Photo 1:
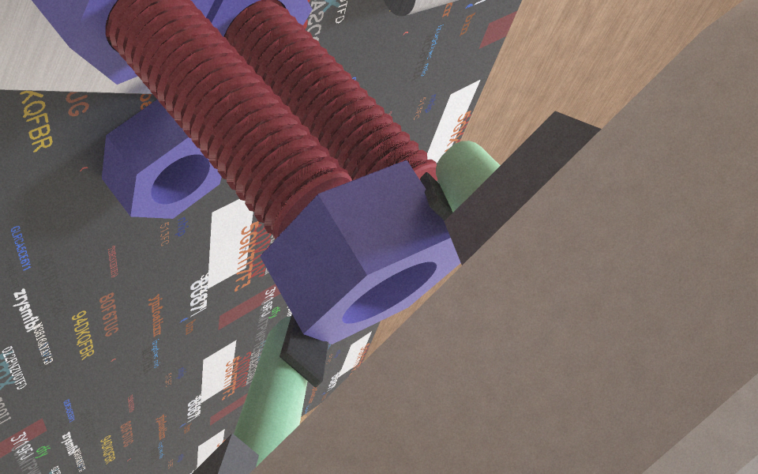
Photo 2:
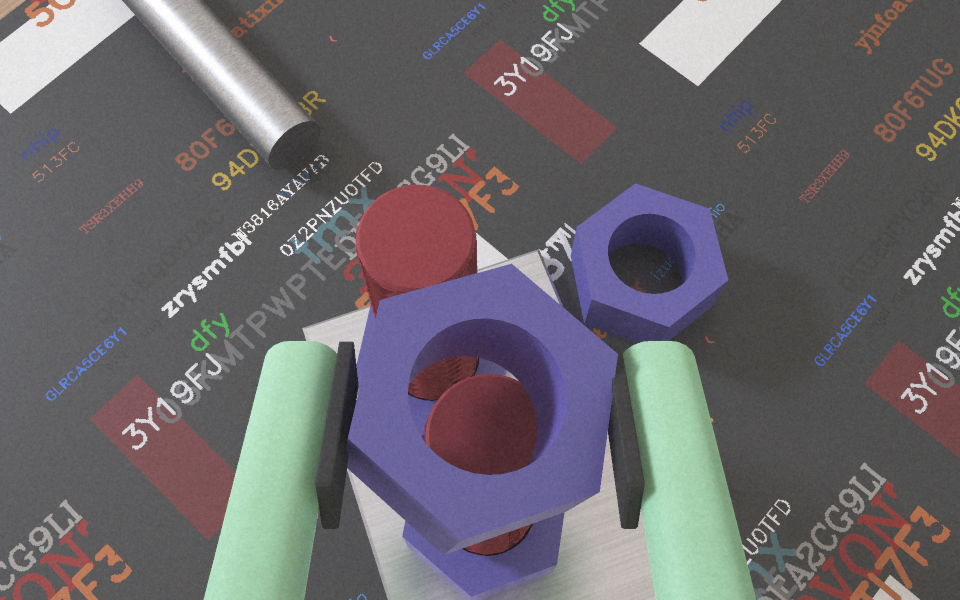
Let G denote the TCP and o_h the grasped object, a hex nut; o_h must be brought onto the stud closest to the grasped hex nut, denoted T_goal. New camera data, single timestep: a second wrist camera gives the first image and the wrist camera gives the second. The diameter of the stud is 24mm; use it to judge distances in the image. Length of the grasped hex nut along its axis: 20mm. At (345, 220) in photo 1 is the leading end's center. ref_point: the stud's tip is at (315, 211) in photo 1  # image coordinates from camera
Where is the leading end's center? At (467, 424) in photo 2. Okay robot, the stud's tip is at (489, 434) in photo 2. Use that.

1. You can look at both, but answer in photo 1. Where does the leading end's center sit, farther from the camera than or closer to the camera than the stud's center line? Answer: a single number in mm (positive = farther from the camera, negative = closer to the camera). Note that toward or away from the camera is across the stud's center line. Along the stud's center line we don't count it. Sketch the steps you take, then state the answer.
Photo 1: leading end at (345, 220), stud at (315, 211)
Photo 2: leading end at (467, 424), stud at (489, 434)
Let g be the gap along the axis, d the offset away from photo 1's camera, and s the offset to the right in photo 1
s ≈ 3.8 mm
In photo 1 it looks 6.2 mm out along the axis: 0.92 g + 0.4 d = 6.2
In photo 2 it looks 1.6 mm out along the axis: 0.23 g + 0.96 d + 0.17 s = 1.6
Solving: g = 7.0 mm, d = -0.7 mm
=> -0.7

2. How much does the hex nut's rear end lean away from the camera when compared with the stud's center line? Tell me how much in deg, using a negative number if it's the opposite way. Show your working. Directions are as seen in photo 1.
Leading end at (345, 220)
20 mm back along its center line: (389, 291)
If it were straight, that would be at (400, 282)
The difference has a component of 0.4 px farther from the camera
At about 1.2 px/mm, that's 0.4 / 1.2 = 0.3 mm
Its rear end leans asin(0.3 / 20) = 1° that way, so its leading end points closer to the camera
=> 1

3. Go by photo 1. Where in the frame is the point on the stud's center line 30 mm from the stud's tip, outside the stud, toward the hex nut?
(396, 304)

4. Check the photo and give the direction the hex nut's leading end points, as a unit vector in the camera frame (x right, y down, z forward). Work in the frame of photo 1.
[-0.50, -0.81, 0.31]

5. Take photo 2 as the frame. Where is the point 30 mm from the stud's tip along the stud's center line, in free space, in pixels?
(491, 387)

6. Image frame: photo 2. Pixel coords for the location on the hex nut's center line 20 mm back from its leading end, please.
(487, 395)

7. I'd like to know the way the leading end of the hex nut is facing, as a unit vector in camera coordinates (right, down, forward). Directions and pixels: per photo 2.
[-0.16, 0.34, 0.92]

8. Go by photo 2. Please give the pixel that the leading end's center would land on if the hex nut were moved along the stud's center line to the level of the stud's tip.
(468, 434)

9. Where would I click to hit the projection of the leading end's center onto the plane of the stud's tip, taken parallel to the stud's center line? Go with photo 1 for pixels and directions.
(326, 199)

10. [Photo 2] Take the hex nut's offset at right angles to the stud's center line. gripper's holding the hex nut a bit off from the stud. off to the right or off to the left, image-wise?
to the left

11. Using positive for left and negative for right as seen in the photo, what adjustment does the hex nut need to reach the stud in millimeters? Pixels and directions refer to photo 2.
-3.9 mm

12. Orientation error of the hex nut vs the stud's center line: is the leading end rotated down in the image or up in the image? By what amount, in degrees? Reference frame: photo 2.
up, 1°

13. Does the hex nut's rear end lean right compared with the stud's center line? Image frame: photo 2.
yes

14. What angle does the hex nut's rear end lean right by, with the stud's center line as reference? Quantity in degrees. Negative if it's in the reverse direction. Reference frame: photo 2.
9
